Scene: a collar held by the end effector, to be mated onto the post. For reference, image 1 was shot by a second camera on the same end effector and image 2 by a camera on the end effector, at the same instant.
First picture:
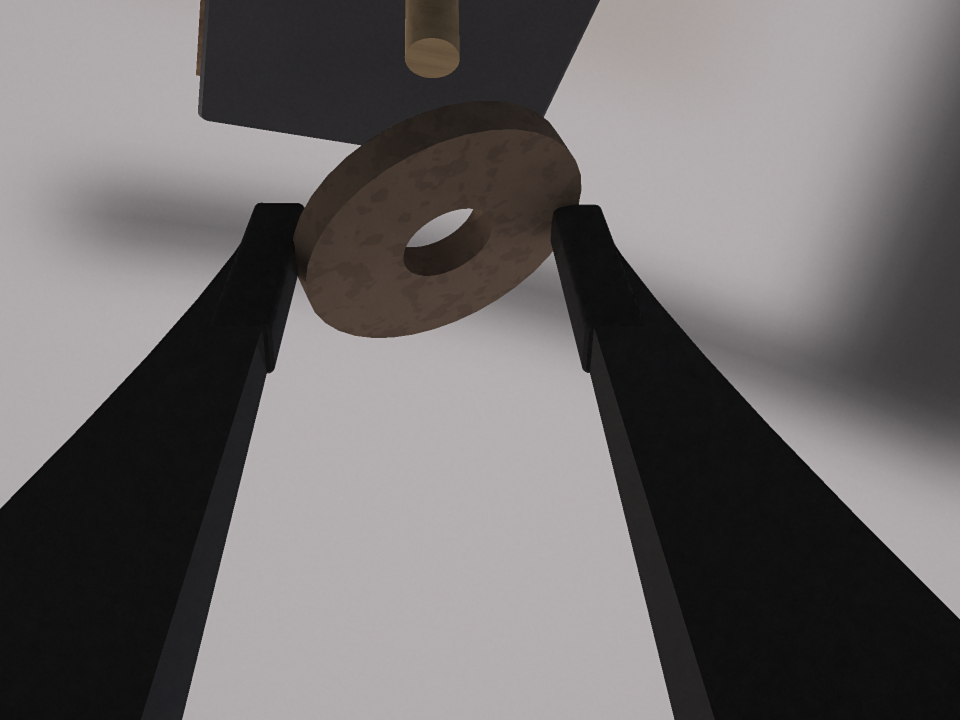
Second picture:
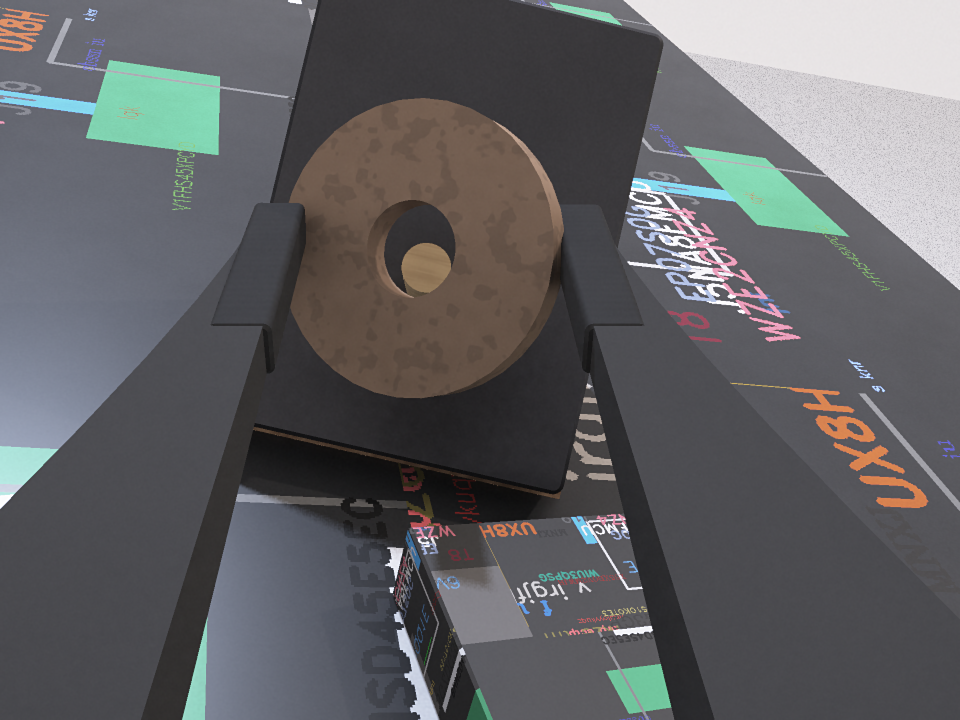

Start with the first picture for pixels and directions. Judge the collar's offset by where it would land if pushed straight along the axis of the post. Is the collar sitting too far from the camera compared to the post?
No
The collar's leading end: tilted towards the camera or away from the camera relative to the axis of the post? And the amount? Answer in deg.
2° away
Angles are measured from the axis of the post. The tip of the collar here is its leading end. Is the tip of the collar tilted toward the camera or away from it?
away
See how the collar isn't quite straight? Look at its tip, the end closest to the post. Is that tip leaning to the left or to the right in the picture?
Left
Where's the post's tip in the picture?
[432, 58]
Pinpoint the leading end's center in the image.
[432, 214]
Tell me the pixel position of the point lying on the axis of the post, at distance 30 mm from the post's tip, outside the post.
[432, 192]
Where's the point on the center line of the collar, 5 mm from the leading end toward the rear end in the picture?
[444, 236]
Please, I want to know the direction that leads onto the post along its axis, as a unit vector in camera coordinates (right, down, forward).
[-0.02, -0.88, 0.48]
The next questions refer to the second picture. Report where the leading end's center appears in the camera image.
[426, 252]
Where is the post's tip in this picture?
[426, 267]
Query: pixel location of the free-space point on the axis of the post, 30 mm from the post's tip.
[425, 247]
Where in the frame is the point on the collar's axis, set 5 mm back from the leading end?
[414, 249]
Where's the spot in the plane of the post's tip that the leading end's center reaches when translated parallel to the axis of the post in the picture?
[427, 275]
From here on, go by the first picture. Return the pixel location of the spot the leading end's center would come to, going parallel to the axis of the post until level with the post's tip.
[431, 52]
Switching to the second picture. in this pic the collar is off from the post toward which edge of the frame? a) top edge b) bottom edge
b
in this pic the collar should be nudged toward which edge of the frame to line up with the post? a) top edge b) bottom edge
a
